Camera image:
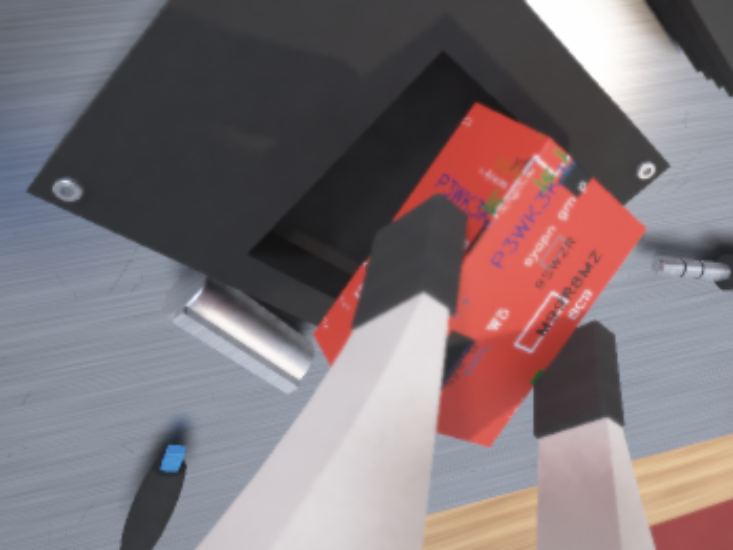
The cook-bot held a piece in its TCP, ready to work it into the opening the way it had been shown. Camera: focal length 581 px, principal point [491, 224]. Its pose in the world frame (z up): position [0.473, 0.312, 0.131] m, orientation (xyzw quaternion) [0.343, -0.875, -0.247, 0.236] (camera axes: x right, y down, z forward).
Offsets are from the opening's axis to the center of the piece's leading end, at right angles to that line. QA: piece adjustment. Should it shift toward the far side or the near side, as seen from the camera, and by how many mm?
Near side, 5.1 mm
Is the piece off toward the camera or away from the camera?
away from the camera
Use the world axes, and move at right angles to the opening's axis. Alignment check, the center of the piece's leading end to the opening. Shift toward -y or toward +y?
+y
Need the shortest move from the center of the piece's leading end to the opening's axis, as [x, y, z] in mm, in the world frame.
[7.9, 2.6, 0.0]
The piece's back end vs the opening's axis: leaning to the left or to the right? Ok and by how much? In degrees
right, 19°
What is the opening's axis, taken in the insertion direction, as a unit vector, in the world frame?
[0.00, 0.00, -1.00]
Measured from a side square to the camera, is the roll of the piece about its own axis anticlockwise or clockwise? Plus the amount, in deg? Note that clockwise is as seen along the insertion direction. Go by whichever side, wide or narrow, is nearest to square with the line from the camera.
anticlockwise, 9°
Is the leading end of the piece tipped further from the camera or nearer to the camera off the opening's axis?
further
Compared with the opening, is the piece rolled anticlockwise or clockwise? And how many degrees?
anticlockwise, 1°
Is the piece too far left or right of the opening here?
right
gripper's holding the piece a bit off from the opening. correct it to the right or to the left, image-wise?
to the left
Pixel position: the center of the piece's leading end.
[453, 253]
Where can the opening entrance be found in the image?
[413, 210]
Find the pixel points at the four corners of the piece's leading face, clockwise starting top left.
[475, 102], [572, 187], [436, 377], [312, 333]
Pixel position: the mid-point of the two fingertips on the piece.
[505, 288]
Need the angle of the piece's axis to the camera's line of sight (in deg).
41°
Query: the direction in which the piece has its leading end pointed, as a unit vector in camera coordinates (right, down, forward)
[-0.53, -0.40, 0.75]
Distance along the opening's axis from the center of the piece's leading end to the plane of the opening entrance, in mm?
13.6 mm
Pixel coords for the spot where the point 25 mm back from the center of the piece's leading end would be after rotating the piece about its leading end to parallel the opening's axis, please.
[478, 333]
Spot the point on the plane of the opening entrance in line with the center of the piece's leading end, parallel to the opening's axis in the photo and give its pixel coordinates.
[443, 219]
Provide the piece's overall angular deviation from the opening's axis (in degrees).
20°
